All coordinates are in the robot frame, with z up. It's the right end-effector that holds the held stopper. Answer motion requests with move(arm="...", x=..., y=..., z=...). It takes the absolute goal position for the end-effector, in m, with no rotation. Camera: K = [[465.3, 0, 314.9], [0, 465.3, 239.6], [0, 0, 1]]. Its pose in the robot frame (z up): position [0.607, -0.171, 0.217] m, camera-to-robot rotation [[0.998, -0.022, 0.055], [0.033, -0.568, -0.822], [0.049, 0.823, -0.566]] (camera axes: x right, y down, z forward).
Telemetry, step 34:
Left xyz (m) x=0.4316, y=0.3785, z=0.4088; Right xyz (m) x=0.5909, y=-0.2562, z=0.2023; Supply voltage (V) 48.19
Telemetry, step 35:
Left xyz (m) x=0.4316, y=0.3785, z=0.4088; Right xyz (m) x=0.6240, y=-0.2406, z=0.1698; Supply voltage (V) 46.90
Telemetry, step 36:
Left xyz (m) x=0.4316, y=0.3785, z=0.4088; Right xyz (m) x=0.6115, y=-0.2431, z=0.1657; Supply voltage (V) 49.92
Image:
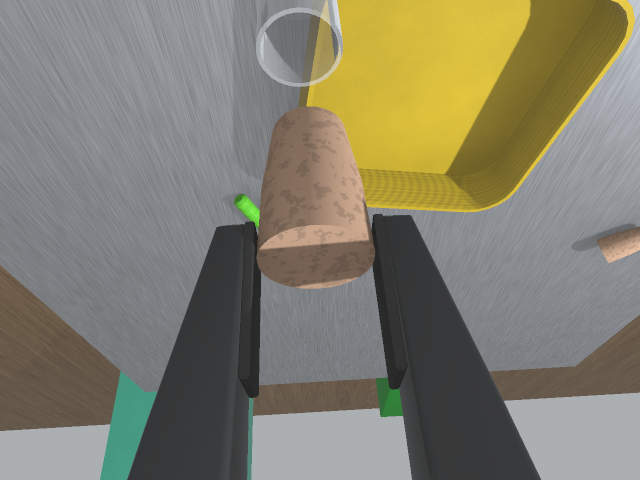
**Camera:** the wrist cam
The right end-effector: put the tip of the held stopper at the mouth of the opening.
move(arm="right", x=0.6105, y=-0.2456, z=0.1295)

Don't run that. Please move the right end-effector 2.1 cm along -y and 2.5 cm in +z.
move(arm="right", x=0.6115, y=-0.2641, z=0.1907)
